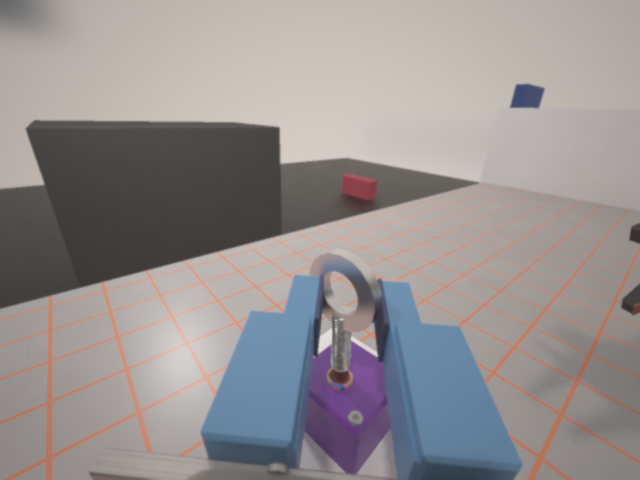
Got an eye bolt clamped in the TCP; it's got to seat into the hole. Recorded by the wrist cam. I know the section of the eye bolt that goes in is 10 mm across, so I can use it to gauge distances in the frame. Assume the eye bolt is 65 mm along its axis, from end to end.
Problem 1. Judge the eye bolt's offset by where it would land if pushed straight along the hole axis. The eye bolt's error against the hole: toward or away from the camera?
Away

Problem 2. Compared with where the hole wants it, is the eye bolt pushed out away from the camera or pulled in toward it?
Pushed out

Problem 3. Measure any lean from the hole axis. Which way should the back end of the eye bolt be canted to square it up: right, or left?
It should be canted right.

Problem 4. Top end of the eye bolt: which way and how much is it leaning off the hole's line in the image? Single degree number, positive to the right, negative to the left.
-2.0°
